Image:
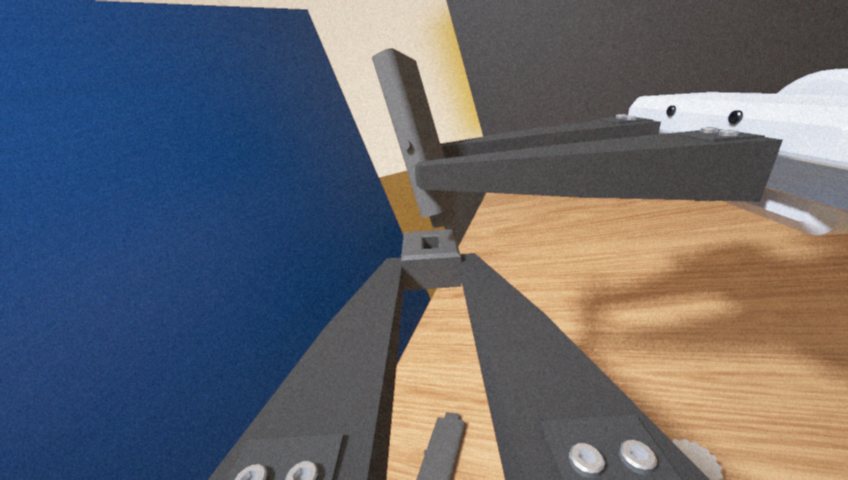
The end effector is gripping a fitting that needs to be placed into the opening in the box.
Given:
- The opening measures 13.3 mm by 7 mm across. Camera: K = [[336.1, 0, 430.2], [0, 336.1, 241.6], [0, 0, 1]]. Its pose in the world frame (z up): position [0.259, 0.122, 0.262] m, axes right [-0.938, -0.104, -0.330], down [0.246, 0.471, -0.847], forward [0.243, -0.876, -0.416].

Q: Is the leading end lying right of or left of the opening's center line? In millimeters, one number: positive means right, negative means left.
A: 7
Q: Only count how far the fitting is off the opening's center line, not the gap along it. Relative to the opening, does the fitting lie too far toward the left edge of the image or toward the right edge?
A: It lies too far toward the right edge.
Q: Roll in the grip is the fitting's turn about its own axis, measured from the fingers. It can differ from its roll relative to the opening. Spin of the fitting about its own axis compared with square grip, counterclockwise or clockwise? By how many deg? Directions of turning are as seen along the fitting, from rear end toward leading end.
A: clockwise, 19 degrees
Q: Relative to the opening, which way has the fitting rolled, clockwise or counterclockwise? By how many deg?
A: clockwise, 20 degrees
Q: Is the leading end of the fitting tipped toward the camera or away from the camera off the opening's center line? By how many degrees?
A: toward, 14 degrees
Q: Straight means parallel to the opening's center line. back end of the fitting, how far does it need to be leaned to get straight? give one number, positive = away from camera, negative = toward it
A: -14°
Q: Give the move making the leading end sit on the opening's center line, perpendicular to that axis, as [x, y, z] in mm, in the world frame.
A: [6.2, 1.2, 1.8]
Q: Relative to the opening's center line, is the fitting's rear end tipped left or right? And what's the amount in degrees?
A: left, 14 degrees
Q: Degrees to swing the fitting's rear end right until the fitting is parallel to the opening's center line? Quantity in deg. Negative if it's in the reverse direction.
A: 14
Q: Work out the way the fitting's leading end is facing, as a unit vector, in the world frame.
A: [0.00, 0.26, -0.97]
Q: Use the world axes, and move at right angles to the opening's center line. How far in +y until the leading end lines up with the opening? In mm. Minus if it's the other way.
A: 1
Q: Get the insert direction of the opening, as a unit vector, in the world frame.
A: [0.27, 0.05, -0.96]
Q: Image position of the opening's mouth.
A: [430, 241]
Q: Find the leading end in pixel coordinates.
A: [444, 223]
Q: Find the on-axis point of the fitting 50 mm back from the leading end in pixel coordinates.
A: [409, 107]
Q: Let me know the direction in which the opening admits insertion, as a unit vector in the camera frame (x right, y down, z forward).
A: [0.06, 0.90, 0.42]
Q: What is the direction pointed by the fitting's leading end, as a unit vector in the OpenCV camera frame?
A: [0.29, 0.94, 0.18]
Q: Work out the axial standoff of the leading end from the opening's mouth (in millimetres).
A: 8 mm
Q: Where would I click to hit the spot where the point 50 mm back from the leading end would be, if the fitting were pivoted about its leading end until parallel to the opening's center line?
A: [439, 98]
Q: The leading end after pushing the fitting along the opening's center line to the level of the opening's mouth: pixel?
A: [445, 240]
